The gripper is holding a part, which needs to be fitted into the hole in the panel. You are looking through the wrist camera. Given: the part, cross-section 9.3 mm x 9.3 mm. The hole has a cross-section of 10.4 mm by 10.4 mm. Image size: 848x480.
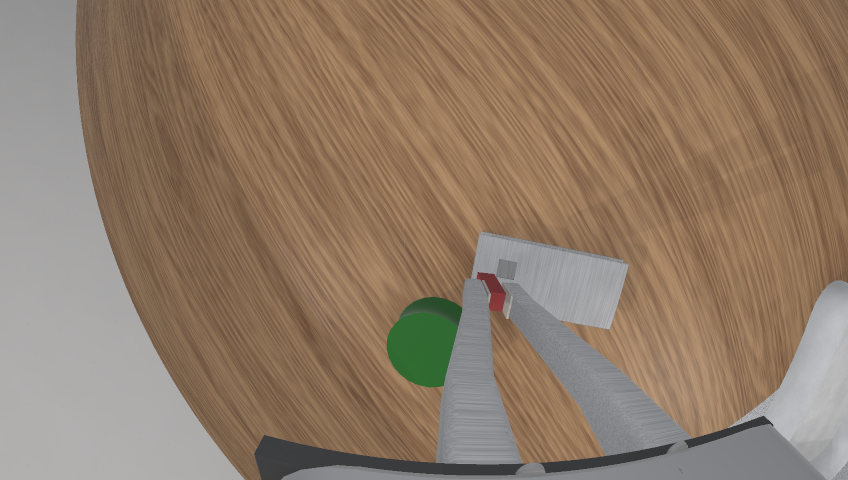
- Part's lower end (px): [484, 281]
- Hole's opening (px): [506, 269]
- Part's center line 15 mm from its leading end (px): [489, 291]
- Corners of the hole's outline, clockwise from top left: [499, 258], [517, 262], [513, 280], [495, 276]
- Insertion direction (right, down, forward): [0.26, -0.15, 0.95]
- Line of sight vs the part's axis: 22°
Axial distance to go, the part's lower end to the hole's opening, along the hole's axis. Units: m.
Can't tell exactly when looking along the axis: probably 0.0000 to 0.0120 m. A look from the side would help.
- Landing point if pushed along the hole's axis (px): [485, 277]
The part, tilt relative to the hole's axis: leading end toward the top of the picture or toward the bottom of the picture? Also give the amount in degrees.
4° up
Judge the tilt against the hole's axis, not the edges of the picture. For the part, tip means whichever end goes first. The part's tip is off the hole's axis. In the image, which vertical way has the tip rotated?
Up
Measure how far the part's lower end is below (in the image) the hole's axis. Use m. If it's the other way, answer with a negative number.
0.0053
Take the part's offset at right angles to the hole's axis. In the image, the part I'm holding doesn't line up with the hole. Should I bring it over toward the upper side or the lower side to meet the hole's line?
upper
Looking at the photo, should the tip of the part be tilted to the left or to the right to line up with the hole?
To the right.
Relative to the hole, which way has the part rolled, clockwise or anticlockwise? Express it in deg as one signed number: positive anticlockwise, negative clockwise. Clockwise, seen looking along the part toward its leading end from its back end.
1
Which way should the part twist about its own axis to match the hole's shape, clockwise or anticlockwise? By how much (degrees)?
1° clockwise
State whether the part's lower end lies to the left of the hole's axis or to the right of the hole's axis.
Left
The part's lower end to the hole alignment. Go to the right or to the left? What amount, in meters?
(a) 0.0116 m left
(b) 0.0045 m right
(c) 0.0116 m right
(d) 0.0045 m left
c
